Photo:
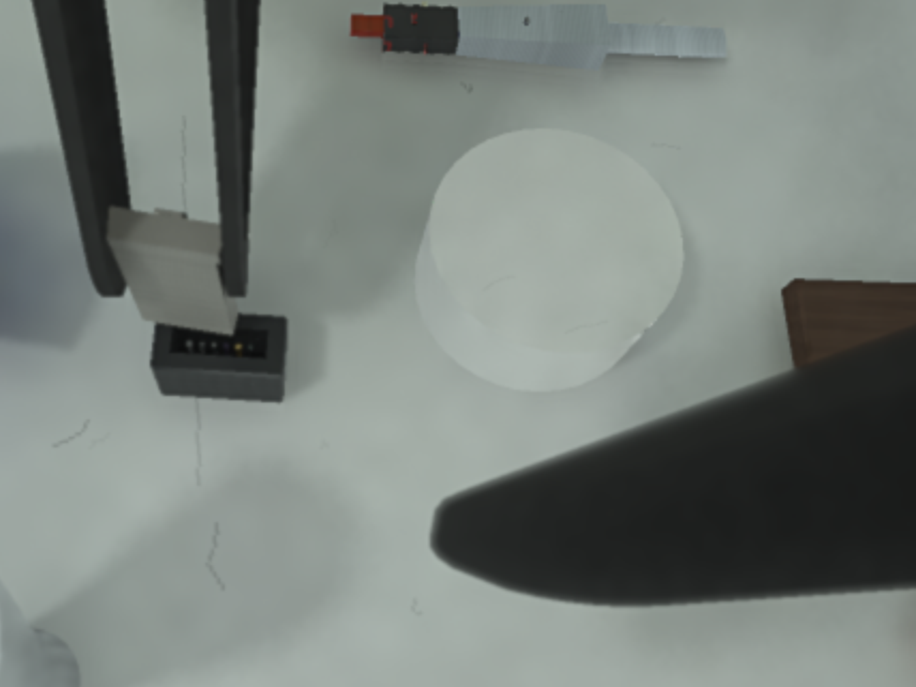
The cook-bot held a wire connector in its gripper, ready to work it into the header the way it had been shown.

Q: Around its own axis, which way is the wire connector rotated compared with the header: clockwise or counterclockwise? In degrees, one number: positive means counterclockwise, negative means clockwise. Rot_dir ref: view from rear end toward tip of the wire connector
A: -8

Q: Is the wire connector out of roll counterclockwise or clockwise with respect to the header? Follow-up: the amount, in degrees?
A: clockwise, 8°

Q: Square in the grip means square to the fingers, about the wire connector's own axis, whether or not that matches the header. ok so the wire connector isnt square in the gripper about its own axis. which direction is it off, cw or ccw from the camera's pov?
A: cw

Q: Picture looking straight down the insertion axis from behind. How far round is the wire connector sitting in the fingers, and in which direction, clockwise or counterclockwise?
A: 12° clockwise

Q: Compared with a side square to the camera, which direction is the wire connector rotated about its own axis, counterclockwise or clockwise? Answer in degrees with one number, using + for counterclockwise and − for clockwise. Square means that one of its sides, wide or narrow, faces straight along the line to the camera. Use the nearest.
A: -29

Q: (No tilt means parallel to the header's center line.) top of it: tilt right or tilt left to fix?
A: right

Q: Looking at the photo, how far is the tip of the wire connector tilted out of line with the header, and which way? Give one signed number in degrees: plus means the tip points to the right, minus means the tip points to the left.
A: 2°

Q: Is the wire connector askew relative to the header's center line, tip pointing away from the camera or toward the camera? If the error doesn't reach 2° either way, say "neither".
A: toward

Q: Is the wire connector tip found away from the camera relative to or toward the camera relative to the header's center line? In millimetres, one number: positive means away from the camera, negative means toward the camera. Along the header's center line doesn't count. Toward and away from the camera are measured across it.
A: 4.8

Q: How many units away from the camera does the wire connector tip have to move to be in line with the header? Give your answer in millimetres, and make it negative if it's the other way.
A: -4.8

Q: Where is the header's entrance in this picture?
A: [219, 341]

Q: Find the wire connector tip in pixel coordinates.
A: [191, 316]

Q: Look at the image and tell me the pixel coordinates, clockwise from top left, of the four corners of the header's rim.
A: [172, 323], [268, 330], [266, 359], [169, 352]

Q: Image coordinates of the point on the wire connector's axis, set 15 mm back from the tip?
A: [174, 263]

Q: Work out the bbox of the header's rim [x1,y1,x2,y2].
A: [169, 323, 268, 359]

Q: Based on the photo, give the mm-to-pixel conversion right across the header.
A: 6.1

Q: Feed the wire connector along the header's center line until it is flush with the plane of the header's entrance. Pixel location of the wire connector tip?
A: [191, 319]

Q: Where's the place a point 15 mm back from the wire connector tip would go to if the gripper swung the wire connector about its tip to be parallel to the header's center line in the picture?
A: [179, 266]
